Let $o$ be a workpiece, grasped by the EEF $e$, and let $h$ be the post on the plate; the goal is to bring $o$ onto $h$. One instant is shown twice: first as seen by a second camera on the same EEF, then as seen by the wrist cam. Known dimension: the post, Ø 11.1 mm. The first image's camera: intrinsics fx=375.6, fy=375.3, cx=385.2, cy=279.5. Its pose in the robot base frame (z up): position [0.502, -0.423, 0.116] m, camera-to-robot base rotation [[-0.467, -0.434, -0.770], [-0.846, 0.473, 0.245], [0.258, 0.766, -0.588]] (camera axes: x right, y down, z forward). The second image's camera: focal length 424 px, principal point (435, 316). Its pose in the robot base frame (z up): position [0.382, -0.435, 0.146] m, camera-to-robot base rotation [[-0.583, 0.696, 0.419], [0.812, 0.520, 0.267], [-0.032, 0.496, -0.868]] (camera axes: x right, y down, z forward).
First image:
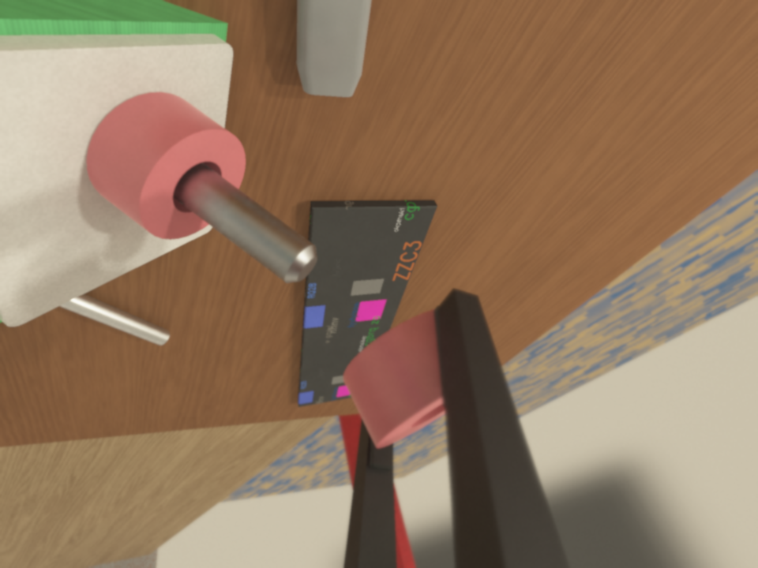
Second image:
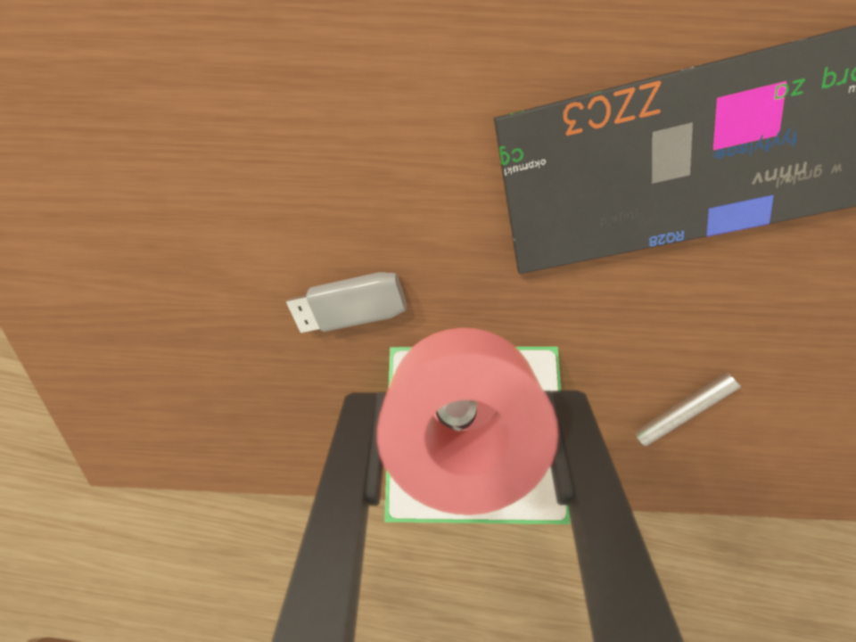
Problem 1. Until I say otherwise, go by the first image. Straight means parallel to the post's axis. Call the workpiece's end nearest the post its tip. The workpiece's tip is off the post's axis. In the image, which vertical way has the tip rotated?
Up
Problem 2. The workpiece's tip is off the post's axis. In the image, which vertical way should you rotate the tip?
Down
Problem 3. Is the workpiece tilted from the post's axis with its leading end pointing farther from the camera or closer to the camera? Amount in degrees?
20° farther
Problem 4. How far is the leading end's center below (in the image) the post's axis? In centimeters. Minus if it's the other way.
0.11
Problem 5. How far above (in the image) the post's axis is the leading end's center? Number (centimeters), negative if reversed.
-0.11
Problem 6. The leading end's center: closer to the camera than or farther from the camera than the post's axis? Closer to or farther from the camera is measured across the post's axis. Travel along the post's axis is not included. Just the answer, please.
farther
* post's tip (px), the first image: (307, 269)
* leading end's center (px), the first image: (403, 347)
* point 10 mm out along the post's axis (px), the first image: (340, 294)
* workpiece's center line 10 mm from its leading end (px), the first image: (426, 385)
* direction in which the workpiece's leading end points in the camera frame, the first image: [-0.48, -0.76, 0.44]
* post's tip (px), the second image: (456, 404)
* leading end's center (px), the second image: (463, 399)
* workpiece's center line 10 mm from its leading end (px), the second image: (465, 422)
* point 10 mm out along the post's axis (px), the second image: (457, 402)
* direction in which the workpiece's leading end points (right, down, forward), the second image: [0.03, -0.25, 0.97]
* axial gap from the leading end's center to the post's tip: 2.89 cm
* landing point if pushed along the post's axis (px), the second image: (461, 405)
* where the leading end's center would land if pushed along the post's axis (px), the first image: (305, 273)
